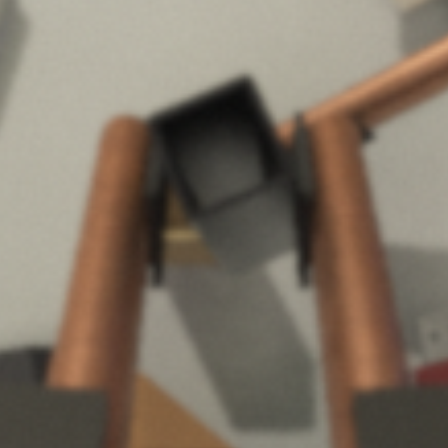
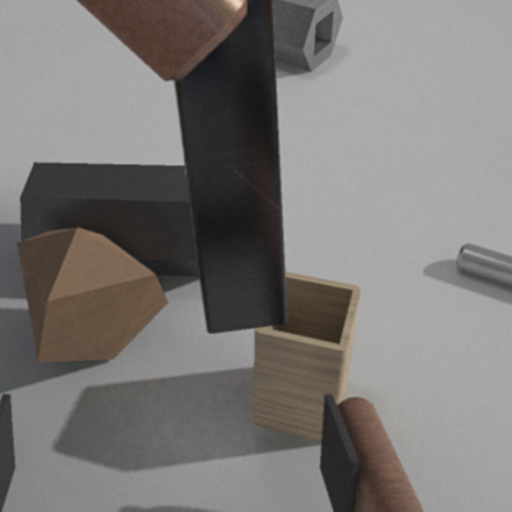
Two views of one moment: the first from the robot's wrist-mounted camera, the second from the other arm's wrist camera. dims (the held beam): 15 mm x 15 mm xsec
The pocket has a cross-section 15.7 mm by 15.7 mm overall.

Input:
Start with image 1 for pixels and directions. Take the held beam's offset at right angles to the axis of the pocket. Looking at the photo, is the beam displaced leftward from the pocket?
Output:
No
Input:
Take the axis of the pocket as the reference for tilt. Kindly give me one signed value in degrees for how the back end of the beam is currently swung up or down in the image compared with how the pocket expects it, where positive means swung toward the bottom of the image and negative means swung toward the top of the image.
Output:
+5°
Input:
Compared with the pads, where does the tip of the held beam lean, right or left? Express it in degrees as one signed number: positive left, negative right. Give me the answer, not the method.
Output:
-3
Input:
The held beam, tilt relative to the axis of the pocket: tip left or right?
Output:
right
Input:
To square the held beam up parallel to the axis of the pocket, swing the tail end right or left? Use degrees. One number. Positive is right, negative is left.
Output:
+3
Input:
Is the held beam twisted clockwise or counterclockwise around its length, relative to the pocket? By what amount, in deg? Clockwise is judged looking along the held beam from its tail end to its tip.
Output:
23 deg counterclockwise
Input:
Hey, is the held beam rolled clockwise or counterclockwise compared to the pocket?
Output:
counterclockwise
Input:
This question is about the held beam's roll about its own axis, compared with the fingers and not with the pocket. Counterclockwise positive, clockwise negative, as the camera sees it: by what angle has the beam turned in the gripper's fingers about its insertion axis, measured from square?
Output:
24°
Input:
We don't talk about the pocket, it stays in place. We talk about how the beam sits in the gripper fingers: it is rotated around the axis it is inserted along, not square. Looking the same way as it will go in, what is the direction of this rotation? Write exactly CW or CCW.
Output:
CCW
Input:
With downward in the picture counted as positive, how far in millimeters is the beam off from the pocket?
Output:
+10.5 mm
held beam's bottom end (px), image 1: (248, 232)
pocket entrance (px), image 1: (185, 196)
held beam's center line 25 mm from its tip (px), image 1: (242, 215)
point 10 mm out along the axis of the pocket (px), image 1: (183, 185)
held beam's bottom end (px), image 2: (242, 302)
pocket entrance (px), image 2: (308, 308)
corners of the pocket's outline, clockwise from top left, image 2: (280, 275), (353, 289), (339, 344), (262, 327)
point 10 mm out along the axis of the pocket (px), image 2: (311, 273)
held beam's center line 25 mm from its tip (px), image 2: (232, 193)
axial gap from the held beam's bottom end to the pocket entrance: 12.2 mm
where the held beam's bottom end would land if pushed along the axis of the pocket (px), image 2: (242, 344)
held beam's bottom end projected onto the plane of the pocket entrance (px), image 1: (247, 243)
